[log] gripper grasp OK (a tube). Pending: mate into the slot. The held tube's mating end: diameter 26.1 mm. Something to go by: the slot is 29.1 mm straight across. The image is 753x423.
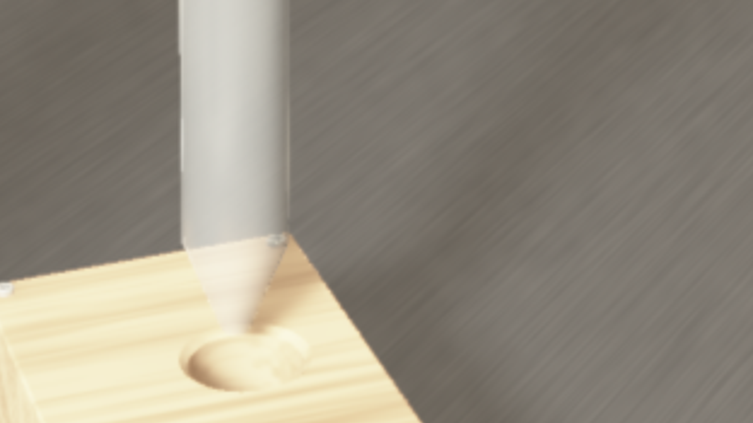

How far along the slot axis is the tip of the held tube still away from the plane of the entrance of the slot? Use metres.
0.0057 m

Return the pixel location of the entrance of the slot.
x=245, y=357

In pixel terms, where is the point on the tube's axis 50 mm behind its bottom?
x=235, y=137

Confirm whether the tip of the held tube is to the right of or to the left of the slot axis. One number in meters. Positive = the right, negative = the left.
-0.0021

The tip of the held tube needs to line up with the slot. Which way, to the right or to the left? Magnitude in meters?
Right, 0.0021 m

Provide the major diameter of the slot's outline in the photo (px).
117 px

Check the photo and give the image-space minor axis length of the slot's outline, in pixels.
60 px

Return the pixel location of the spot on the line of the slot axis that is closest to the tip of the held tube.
x=244, y=337

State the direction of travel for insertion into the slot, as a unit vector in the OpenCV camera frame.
[0.06, 0.88, 0.47]

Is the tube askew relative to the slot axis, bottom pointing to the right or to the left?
Left

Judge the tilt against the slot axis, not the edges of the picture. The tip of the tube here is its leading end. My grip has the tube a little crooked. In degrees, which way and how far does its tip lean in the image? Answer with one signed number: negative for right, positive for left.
2°

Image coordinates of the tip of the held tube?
x=235, y=330

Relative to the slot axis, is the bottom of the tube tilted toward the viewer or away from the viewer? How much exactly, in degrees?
Toward, 9°

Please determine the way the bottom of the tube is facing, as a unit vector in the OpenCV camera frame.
[0.02, 0.94, 0.33]

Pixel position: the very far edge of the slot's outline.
x=243, y=327

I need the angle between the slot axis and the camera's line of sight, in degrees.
59°

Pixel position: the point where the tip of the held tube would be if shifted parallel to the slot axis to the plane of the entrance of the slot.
x=236, y=349

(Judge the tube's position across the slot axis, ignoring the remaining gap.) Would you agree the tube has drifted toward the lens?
No

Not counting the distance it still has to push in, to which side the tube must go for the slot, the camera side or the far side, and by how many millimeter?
To the camera side, 3.6 mm.
